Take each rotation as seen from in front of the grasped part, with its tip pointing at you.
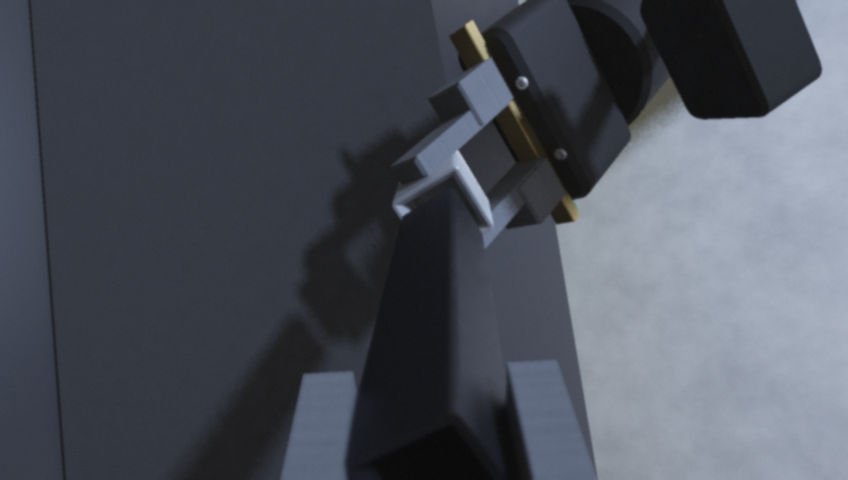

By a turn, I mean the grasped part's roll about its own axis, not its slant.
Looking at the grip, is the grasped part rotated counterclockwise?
no
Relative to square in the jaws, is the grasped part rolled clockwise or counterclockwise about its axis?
clockwise
